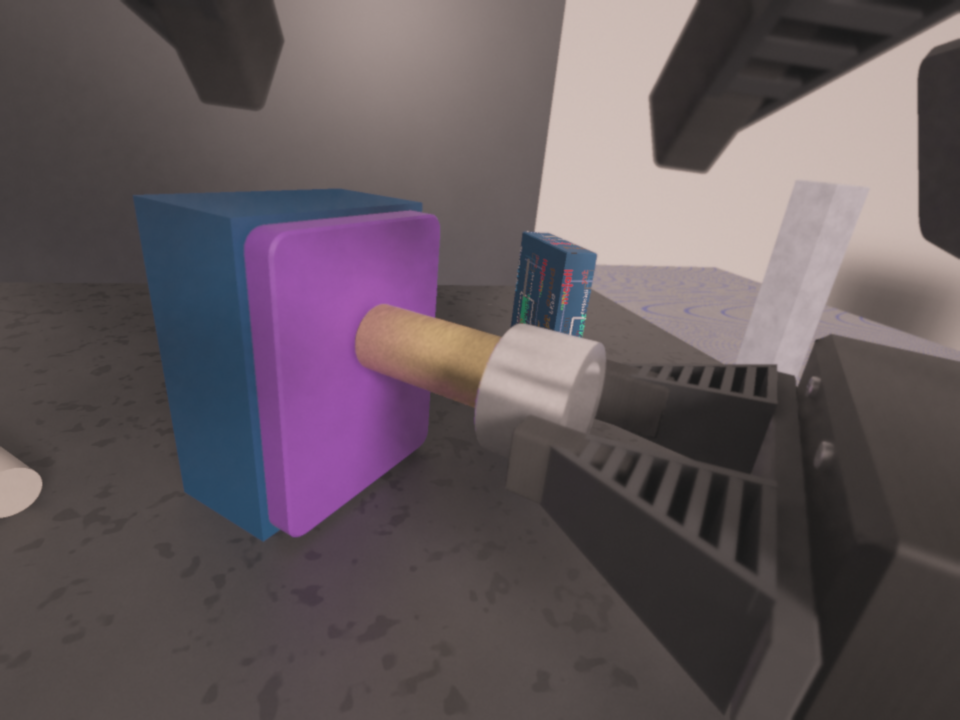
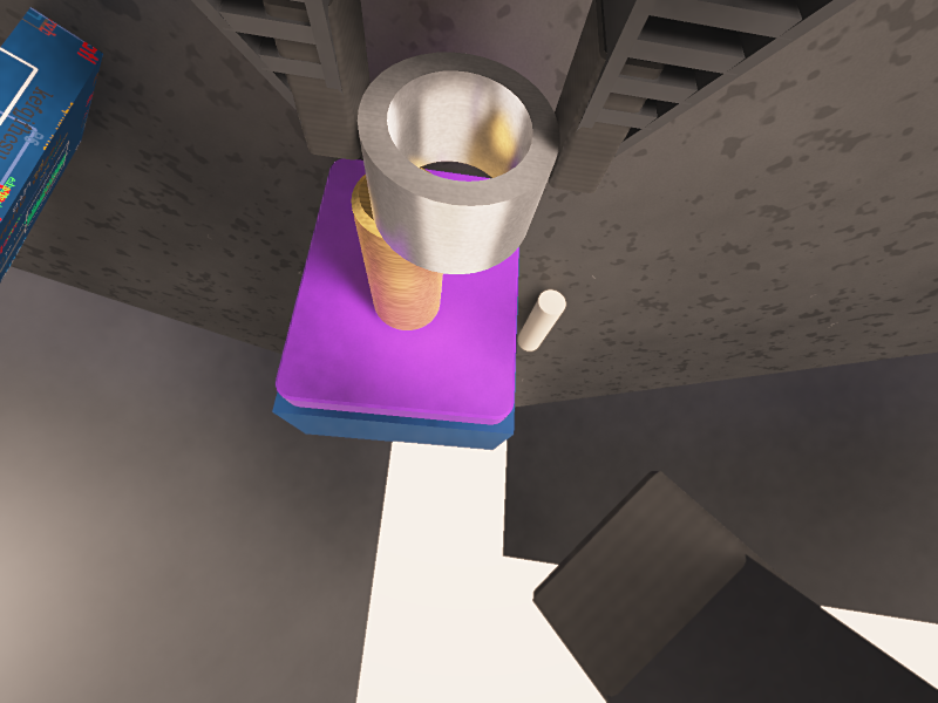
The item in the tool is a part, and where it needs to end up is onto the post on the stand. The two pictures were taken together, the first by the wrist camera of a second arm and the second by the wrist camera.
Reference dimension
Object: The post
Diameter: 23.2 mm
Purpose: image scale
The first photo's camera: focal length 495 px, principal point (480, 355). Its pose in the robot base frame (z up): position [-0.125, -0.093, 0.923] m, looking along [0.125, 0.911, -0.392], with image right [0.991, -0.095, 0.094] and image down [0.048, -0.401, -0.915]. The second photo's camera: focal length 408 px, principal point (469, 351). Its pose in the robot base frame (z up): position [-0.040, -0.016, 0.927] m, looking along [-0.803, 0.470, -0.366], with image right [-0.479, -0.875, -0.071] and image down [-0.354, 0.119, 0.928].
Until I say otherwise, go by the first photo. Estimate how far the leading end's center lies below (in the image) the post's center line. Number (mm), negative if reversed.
2
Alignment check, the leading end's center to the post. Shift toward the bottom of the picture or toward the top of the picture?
Up
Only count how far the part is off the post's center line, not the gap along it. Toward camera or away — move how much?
13 mm away from the camera.
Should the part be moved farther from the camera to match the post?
Yes
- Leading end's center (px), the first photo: (507, 386)
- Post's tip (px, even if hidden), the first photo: (514, 380)
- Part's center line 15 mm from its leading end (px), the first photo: (558, 402)
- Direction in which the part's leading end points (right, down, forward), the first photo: [-0.87, -0.25, 0.43]
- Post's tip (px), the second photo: (400, 194)
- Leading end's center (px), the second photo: (452, 205)
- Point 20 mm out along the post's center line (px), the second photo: (396, 119)
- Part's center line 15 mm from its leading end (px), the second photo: (458, 152)
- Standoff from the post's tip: 3 mm
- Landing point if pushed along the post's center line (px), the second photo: (451, 215)
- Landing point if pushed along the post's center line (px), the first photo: (496, 383)
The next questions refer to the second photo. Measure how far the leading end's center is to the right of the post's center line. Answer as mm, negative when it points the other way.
12
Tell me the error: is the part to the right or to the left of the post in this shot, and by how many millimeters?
To the right, 12 millimeters
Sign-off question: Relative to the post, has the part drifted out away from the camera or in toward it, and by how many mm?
In toward the camera, 5 mm
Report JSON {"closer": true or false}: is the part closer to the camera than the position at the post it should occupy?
{"closer": true}
